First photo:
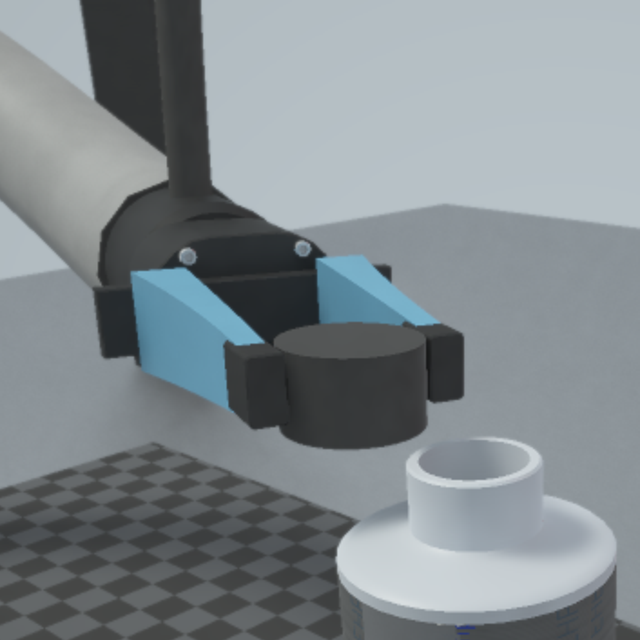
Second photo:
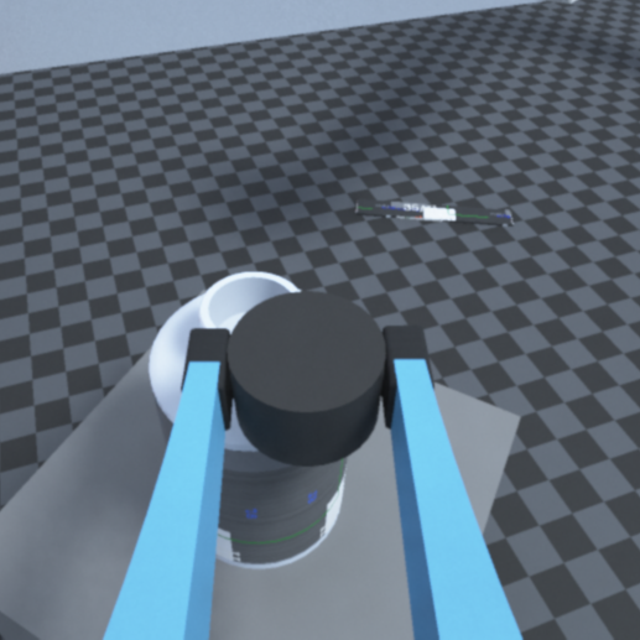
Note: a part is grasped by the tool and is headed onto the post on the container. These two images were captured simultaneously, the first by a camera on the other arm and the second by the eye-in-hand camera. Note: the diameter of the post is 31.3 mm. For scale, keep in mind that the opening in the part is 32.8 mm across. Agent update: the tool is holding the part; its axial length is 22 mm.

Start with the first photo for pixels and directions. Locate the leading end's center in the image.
[354, 425]
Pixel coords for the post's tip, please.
[474, 459]
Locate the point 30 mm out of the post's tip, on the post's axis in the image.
[469, 331]
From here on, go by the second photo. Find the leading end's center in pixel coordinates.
[307, 402]
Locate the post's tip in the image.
[252, 306]
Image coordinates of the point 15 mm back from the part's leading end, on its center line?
[306, 365]
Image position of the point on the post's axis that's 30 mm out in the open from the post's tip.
[248, 225]
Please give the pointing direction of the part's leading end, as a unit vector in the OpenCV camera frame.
[0.03, 0.72, 0.69]
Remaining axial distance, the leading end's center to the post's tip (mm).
0.8 mm
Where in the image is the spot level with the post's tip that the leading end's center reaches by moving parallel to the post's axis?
[307, 404]
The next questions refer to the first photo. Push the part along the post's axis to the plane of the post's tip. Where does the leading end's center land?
[354, 428]
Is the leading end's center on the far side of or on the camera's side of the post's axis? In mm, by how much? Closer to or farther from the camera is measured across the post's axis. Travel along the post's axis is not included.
25.5 mm to the far side
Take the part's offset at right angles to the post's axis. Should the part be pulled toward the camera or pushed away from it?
pulled
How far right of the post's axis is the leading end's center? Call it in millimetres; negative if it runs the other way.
-27.8
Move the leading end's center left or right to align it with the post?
Right
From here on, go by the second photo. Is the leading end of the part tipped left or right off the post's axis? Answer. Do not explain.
Right
